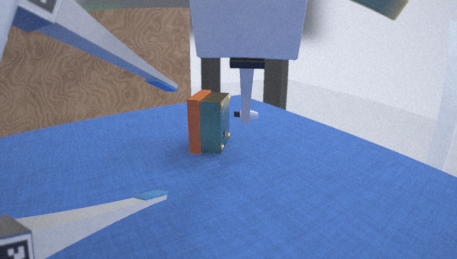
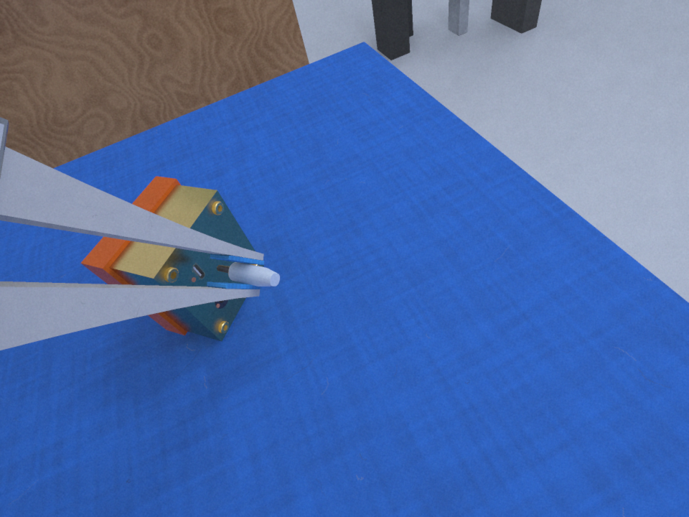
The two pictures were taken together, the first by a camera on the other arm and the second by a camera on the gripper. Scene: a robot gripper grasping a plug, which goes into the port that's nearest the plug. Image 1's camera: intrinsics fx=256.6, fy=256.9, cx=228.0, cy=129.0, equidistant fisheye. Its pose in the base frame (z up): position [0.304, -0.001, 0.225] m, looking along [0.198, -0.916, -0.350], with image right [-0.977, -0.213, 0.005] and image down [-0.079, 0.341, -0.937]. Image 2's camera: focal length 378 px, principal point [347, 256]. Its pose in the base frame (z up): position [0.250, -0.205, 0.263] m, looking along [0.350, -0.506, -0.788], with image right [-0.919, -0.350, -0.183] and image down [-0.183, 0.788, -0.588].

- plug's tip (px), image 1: [234, 114]
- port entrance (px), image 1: [223, 114]
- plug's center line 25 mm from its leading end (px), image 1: [256, 115]
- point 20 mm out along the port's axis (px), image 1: [242, 116]
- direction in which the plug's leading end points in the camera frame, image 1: [-0.98, -0.07, 0.18]
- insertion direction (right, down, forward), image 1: [-0.98, -0.07, 0.18]
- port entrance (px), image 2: [198, 271]
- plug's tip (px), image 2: [222, 268]
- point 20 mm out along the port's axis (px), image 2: [237, 280]
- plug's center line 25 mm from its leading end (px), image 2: [273, 279]
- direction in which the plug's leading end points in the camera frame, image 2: [-0.93, -0.17, 0.34]
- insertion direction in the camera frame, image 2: [-0.93, -0.17, 0.34]
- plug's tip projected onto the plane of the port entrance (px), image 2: [202, 263]
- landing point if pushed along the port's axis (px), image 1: [224, 113]

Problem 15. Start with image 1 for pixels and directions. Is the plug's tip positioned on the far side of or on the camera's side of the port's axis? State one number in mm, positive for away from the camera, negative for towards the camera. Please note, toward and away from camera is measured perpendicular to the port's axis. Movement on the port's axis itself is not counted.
3.5

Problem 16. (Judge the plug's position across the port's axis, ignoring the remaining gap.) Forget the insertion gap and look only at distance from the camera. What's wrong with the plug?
Too far from the camera.

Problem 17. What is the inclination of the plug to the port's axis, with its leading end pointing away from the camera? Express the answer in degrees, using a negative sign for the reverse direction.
0

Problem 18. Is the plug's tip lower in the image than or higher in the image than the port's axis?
higher

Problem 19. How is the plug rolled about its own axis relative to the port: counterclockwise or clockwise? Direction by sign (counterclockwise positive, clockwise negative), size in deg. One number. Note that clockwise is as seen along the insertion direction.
31

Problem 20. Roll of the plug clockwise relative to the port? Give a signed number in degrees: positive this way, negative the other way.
-31

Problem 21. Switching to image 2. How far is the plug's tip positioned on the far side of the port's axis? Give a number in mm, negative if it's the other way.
1.2
